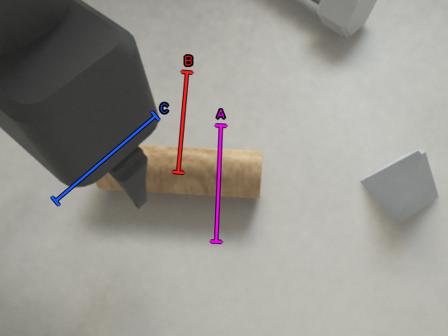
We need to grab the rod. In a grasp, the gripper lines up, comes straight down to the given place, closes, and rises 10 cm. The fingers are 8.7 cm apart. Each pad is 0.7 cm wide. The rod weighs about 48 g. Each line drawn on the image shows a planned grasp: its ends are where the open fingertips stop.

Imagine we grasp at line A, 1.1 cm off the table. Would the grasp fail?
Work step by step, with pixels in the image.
Open fingertips: [220, 125] and [216, 241]
Way in: clear.
The fingers overlap it by 2.1 cm from their tips.
Width at the pads: 3.1 cm
Once gripped, the pads press on it about 5° from head-on.
Weight: about 48 g
Center of mass: [181, 170], 2.4 cm horizontally from the middle of where it's gripped
The pads can hold that.
Answer: No
